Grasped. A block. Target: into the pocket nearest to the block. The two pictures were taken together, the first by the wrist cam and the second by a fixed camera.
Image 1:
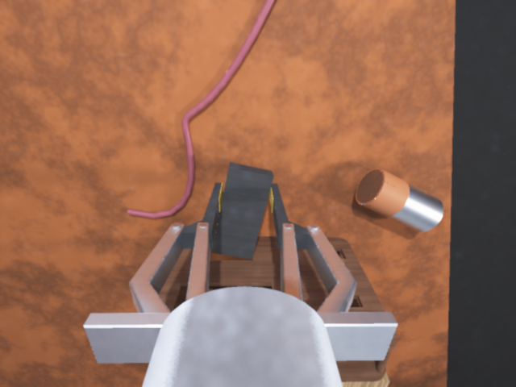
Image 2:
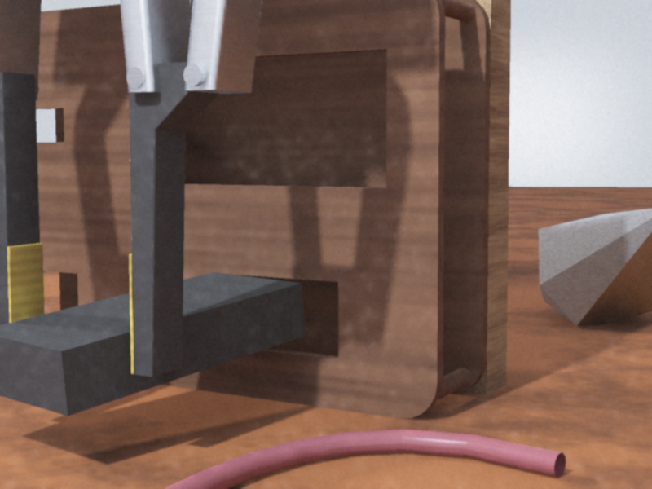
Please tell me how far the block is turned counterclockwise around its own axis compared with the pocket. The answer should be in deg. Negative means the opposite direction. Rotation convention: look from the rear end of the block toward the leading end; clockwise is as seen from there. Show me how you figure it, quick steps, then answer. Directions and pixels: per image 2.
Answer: Across its leading end, its midline runs from [256, 277] to [259, 327]
Matched to the pocket, that would run from [256, 277] to [259, 327]
So it's rolled about 0°
=> 0

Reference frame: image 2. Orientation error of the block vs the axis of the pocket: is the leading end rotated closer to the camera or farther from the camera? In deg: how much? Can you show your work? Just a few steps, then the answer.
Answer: If it were straight, the block would be seen about 35° from end-on
It's seen about 47° from end-on
Its rear end leans 47 - 35 = 12° farther from the camera, so its leading end points closer to the camera
=> Closer, 12°

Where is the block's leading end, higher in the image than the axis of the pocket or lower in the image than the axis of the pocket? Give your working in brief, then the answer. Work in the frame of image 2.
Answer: Leading end at [257, 302], pocket at [274, 314]
Gap along the axis ≈ 4.2 mm
Pushed straight in, it lands at [266, 300]
Its miss has a component of 15.5 px up in the image
Scale that way ≈ 3.61 px/mm
Offset = 15.5 / 3.61 = 4.3 mm
=> Higher

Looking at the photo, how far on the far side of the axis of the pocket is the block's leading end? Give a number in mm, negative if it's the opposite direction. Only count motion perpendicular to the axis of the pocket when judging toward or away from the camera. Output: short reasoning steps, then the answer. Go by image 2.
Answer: Image 2: leading end at [257, 302], pocket at [274, 314]
Image 1: leading end at [232, 251], pocket at [229, 252]
Let g be the gap along the axis, d the offset away from image 2's camera, and s the offset downward in image 2
s ≈ -4.3 mm
In image 2 it looks 3.6 mm out along the axis: 0.56 g + 0.83 d + 0.01 s = 3.6
In image 1 it looks 0.8 mm out along the axis: 0.78 g + 0.13 d + 0.62 s = 0.8
Solving: g = 4.2 mm, d = 1.6 mm
=> 1.6

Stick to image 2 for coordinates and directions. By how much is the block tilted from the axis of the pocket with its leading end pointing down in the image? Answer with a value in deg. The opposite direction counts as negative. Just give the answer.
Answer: -2

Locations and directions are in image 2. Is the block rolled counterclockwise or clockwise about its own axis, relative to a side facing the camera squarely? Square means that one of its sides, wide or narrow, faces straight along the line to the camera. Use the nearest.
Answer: Clockwise
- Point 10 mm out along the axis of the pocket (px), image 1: [229, 243]
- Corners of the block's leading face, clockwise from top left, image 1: [213, 243], [251, 250], [251, 259], [211, 252]
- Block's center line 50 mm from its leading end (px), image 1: [244, 198]
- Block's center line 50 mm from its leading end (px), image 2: [110, 345]
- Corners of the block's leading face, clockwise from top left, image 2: [213, 272], [301, 283], [305, 335], [217, 320]
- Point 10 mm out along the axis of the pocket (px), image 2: [254, 320]
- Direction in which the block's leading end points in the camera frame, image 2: [0.66, -0.16, 0.73]
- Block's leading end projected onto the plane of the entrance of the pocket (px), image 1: [232, 255]
